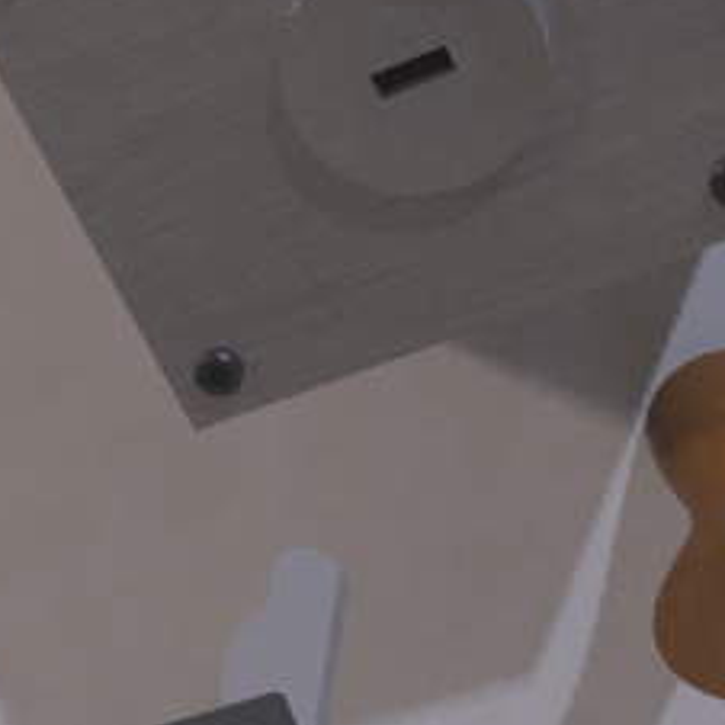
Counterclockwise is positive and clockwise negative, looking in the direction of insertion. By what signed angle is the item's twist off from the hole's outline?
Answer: -7°
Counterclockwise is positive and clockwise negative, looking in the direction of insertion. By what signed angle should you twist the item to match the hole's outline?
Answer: +7°
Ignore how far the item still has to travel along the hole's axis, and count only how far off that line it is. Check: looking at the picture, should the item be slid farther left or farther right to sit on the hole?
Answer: Farther right
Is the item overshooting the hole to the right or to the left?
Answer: left
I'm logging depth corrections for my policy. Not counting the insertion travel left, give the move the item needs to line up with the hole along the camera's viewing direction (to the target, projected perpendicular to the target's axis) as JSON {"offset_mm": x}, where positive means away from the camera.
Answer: {"offset_mm": -1}
